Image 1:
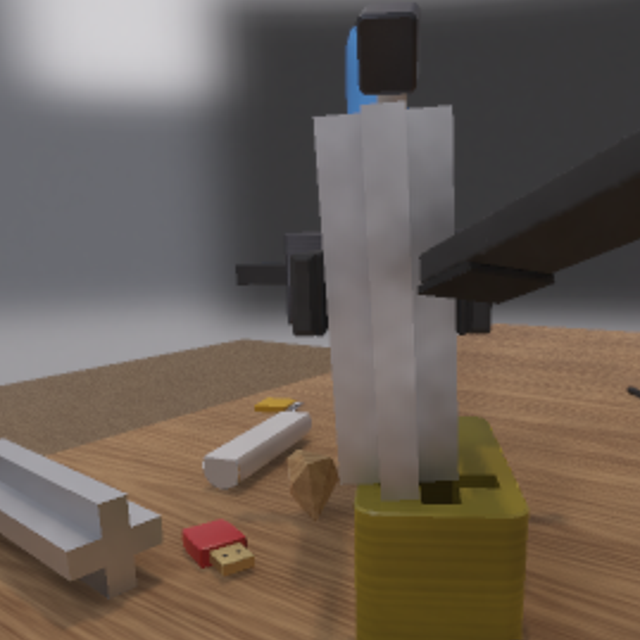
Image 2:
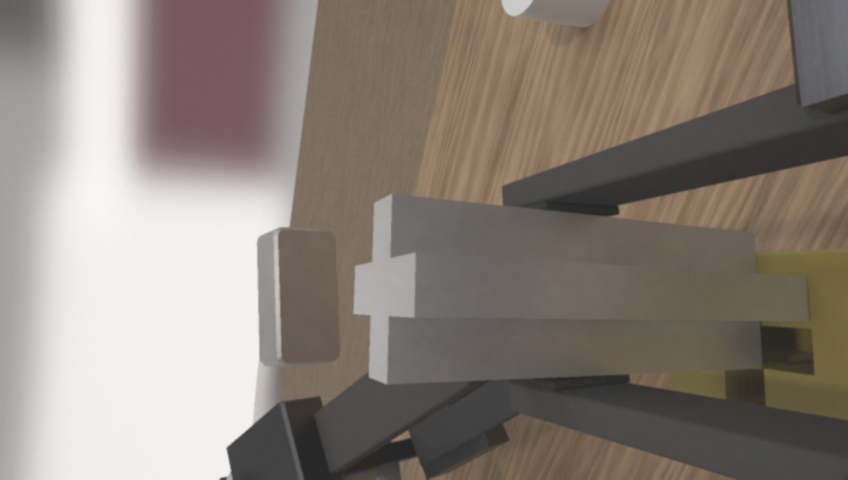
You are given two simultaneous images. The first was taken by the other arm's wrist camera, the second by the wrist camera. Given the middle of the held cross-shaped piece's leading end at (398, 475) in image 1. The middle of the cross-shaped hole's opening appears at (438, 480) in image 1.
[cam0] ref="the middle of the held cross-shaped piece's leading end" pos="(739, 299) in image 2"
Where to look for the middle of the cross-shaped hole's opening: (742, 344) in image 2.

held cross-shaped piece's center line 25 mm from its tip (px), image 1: (394, 392)
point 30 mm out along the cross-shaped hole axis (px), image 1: (440, 378)
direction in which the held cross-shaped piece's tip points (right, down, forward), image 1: [0.07, 0.96, 0.28]
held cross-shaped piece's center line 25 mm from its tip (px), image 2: (667, 297)
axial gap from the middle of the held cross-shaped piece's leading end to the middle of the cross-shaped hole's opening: 1.1 mm
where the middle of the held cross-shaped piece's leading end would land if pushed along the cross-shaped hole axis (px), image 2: (742, 299)
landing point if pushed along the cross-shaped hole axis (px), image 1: (398, 479)
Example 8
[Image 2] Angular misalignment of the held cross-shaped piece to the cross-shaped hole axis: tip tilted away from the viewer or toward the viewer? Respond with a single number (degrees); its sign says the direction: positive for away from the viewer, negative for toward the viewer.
-2
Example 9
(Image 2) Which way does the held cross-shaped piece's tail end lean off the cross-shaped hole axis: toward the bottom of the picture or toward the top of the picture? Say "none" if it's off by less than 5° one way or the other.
none
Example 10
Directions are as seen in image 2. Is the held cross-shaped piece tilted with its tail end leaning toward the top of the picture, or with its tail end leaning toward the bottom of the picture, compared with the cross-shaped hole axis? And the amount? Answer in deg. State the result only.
up, 3°
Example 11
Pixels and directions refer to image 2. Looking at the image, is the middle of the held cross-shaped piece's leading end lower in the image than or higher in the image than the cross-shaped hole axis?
higher
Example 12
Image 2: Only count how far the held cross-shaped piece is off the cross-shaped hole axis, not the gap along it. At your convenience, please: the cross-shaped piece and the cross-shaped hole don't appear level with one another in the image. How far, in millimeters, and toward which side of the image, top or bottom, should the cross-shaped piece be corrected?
Toward the bottom, 11.3 mm
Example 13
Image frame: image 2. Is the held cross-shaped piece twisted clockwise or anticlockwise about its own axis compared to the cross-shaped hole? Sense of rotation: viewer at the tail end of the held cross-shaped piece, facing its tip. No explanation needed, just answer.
anticlockwise
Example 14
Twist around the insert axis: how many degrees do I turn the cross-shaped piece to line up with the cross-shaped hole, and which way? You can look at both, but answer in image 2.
2°, clockwise
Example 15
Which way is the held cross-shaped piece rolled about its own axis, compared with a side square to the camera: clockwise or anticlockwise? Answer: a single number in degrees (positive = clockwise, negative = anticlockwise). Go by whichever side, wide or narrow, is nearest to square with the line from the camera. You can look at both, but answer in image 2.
-2
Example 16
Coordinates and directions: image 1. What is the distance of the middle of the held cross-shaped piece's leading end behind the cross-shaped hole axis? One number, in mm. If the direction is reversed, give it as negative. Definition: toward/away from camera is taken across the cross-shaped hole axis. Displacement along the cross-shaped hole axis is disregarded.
0.3
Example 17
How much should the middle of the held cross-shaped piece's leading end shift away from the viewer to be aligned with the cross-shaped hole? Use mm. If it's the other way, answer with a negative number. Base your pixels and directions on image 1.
-0.3
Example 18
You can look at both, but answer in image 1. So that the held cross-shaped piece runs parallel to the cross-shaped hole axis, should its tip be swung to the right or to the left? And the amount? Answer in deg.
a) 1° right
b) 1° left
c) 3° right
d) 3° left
d
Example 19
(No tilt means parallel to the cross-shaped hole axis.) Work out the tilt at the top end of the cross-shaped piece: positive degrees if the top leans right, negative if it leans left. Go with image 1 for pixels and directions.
-3°
